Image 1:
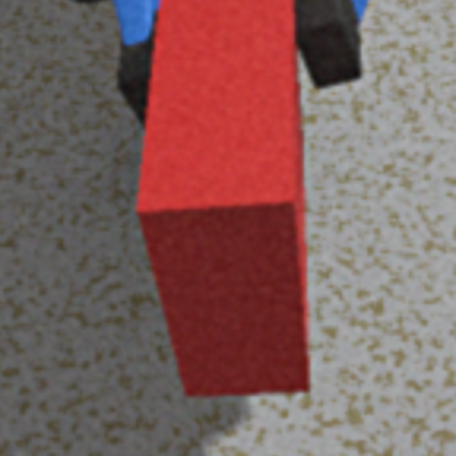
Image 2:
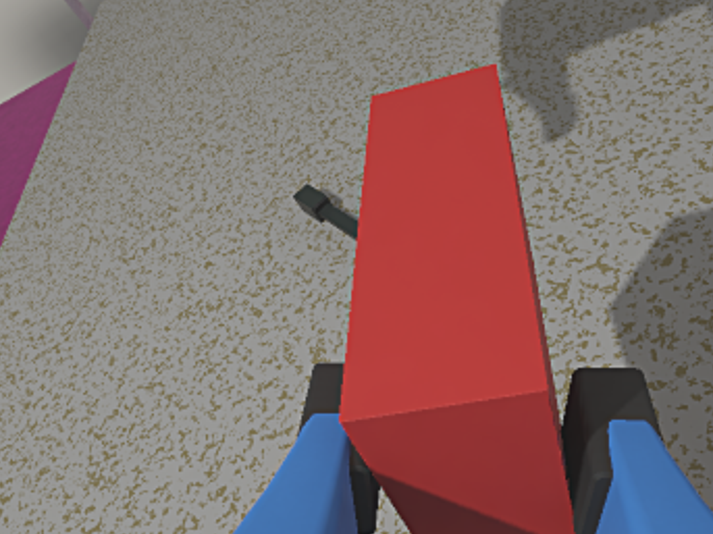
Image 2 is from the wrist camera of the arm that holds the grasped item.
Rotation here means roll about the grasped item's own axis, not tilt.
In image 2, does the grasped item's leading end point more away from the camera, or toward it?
away
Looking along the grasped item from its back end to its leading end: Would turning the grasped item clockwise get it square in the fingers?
yes
